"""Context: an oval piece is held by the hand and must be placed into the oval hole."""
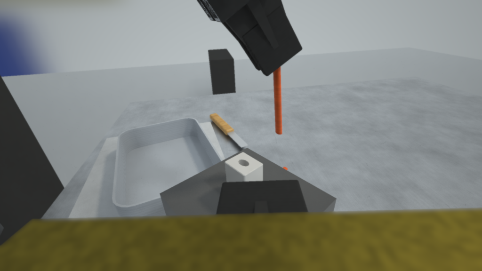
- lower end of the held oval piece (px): (278, 132)
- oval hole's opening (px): (243, 162)
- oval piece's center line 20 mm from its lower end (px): (277, 105)
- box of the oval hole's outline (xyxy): [238, 159, 249, 166]
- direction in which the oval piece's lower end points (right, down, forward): [0.10, 0.88, 0.46]
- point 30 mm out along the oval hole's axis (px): (241, 119)
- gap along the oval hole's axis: 7 mm
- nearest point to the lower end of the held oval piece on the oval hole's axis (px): (243, 152)
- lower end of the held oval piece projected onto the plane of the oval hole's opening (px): (278, 141)
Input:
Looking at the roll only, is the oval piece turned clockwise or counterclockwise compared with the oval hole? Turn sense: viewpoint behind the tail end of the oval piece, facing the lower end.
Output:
clockwise
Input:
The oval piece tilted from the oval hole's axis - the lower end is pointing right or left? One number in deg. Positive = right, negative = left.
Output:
+3.8
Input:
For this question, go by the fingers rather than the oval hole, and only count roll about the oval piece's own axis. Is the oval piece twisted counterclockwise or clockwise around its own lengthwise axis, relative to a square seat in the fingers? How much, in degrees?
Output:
Unclear from this view: somewhere between 27.0° clockwise and 7.0° counterclockwise. I'd look again from closer, or from another side.
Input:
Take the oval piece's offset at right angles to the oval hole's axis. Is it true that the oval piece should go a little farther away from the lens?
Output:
No
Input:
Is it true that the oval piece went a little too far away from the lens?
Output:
Yes
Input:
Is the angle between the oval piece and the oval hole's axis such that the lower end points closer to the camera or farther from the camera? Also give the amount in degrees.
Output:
1.1° closer
